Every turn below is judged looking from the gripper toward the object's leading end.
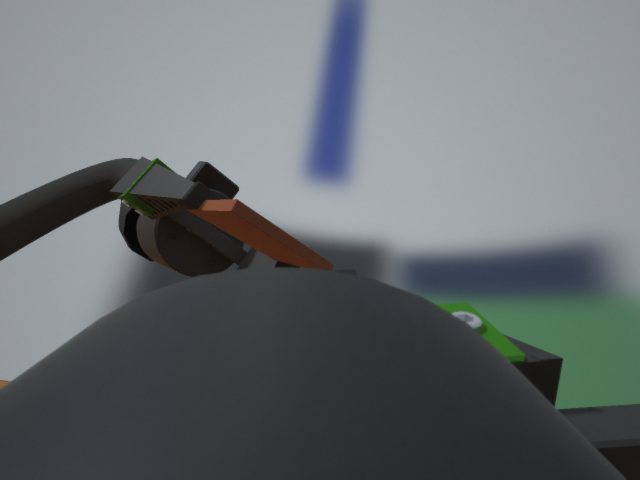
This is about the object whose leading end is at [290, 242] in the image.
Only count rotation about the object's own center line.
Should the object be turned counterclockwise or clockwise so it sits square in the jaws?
Counterclockwise

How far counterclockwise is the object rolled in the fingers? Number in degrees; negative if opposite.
-7
